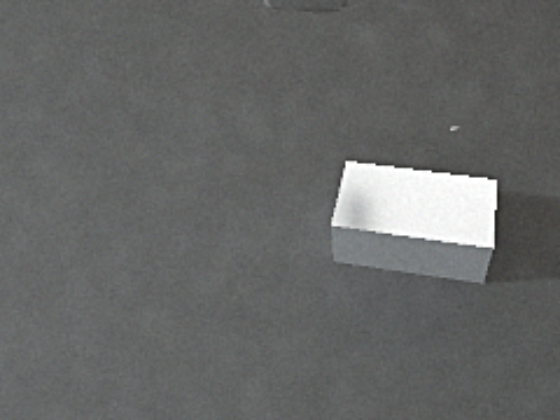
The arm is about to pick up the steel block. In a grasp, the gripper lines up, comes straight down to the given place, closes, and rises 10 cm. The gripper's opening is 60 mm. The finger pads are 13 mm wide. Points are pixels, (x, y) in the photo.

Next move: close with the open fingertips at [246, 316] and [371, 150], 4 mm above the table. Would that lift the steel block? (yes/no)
no
